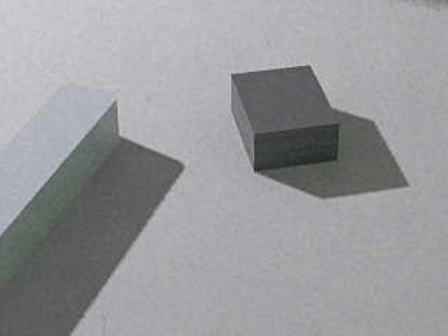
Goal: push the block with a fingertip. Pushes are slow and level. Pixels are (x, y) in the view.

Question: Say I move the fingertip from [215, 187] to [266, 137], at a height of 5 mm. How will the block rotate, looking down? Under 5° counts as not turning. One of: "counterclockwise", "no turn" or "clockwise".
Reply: counterclockwise
